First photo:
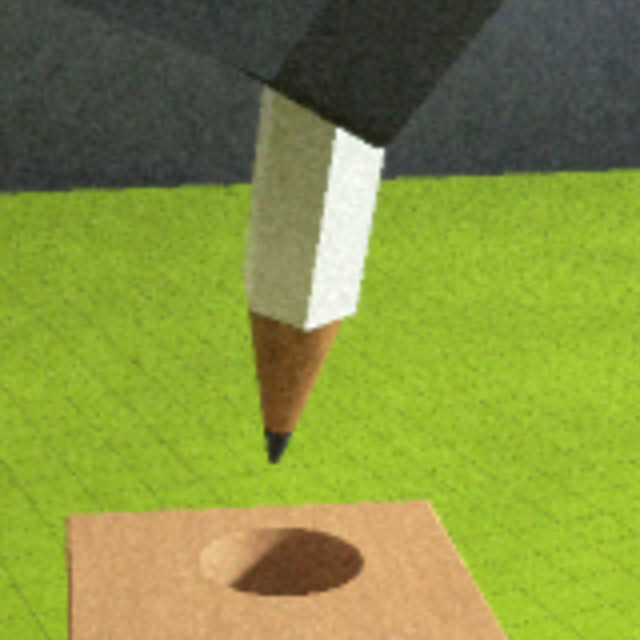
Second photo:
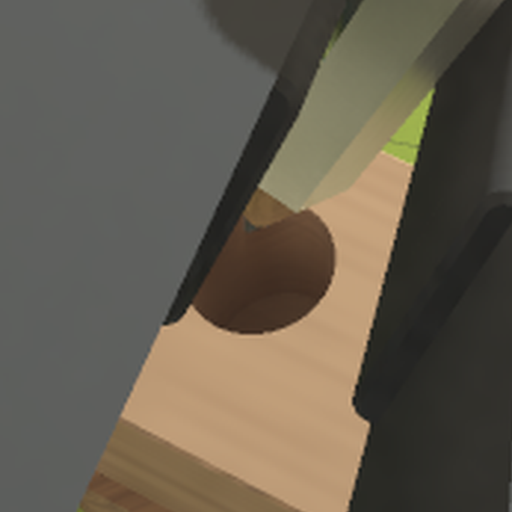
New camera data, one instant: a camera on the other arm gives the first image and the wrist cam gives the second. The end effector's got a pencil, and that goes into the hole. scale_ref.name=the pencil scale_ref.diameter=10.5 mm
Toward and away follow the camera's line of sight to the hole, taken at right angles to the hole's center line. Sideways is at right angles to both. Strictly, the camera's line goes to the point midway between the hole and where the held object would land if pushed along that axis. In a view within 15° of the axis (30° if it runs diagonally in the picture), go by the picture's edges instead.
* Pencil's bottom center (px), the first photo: [273, 460]
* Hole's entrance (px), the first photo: [282, 560]
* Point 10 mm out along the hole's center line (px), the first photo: [283, 465]
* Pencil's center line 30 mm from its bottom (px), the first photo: [313, 189]
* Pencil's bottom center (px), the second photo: [248, 227]
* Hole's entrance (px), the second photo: [259, 263]
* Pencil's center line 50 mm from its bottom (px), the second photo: [408, 4]
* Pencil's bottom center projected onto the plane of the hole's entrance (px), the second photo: [261, 275]
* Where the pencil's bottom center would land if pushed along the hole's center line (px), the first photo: [272, 564]
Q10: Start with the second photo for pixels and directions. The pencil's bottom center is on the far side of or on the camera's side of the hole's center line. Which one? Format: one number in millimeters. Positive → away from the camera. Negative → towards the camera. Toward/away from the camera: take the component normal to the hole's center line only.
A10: -1.4
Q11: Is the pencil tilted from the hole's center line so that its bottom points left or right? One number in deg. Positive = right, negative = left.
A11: -16.8
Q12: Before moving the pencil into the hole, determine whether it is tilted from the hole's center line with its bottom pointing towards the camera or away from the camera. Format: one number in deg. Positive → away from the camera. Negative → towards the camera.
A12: 13.8
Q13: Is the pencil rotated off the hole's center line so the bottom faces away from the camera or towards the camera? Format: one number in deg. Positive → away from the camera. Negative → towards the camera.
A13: 13.8
